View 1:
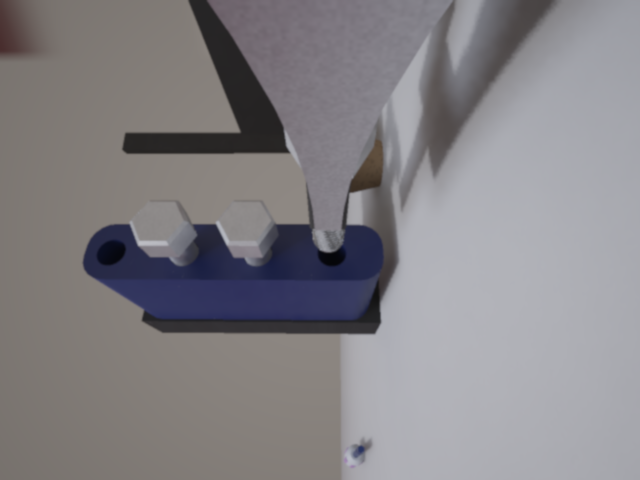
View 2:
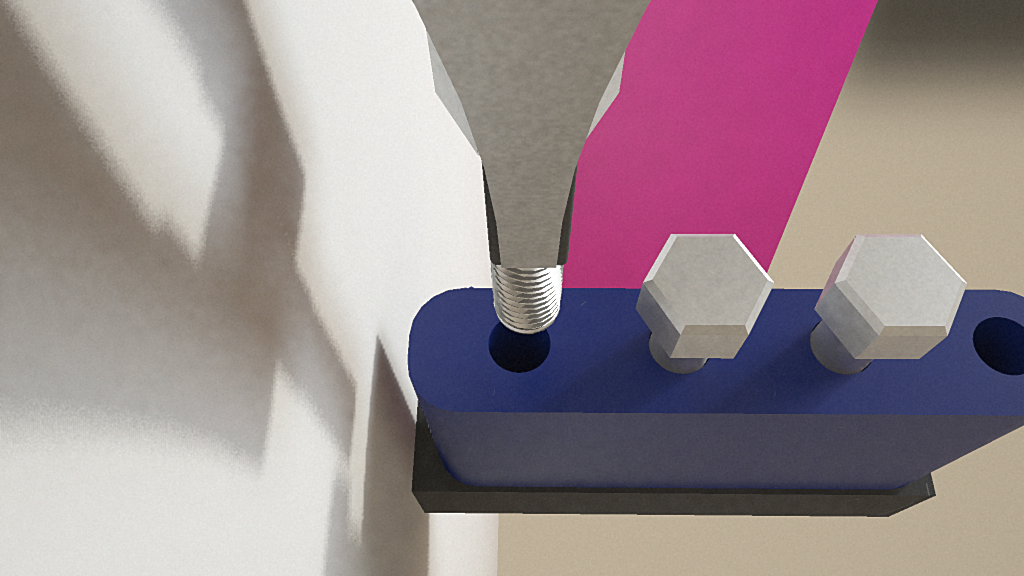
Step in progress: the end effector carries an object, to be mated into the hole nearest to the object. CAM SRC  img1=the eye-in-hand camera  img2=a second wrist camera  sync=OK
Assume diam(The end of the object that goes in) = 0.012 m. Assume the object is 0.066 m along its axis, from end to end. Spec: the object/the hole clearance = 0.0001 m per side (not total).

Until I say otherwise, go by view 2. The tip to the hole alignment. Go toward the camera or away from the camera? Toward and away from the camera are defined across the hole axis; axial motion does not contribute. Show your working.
View 2: tip at [527, 305], hole at [519, 343]
View 1: tip at [328, 238], hole at [331, 253]
Let g be the gap along the axis, d the offset away from view 2's camera, and s the offset to the right in view 2
s ≈ 1.5 mm
In view 2 it looks 6.8 mm out along the axis: 0.38 g + 0.92 d - 0.01 s = 6.8
In view 1 it looks 5.6 mm out along the axis: 0.42 g - 0.91 d - 0.04 s = 5.6
Solving: g = 15.6 mm, d = 1.0 mm
Answer: toward
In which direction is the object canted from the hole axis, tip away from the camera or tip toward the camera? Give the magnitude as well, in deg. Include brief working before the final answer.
If it were straight, the object would be seen about 25° from end-on
It's seen about 27° from end-on
Its rear end leans 27 - 25 = 2° away from the camera, so its tip points toward the camera
Answer: toward, 2 degrees
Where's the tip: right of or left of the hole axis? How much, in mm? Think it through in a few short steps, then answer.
Tip at [527, 305], hole at [519, 343]
Gap along the axis ≈ 15.6 mm
Pushed straight in, it lands at [526, 339]
Its miss has a component of 7.6 px right
Scale that way ≈ 5.09 px/mm
Offset = 7.6 / 5.09 = 1.5 mm
Answer: right, 1.5 mm
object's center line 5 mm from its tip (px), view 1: [328, 232]
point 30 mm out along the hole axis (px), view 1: [333, 217]
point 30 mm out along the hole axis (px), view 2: [518, 272]
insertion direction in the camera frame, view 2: [0.02, 0.45, 0.89]
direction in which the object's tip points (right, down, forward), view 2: [0.02, 0.48, 0.88]
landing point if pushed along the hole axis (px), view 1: [328, 255]
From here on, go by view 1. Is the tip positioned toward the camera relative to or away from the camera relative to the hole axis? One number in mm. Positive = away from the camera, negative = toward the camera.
-0.9
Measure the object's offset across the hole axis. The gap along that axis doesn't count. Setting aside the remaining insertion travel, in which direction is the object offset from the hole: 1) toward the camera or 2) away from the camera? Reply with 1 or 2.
1
